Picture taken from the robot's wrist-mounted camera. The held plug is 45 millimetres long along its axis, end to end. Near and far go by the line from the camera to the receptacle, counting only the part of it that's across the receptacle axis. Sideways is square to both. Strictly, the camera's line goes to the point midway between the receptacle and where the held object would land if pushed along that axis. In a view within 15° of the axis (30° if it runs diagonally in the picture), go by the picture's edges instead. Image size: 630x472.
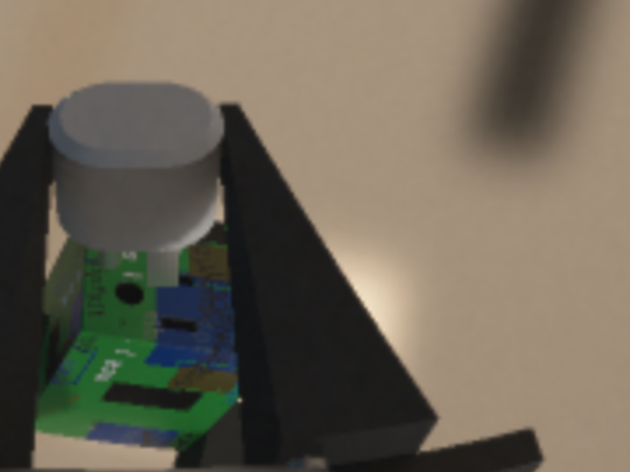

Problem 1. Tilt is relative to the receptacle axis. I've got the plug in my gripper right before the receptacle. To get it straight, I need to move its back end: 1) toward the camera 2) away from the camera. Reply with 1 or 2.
2
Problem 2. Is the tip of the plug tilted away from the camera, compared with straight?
Yes
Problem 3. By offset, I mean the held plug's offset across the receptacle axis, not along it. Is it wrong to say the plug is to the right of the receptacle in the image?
Yes
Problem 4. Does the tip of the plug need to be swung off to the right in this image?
No.
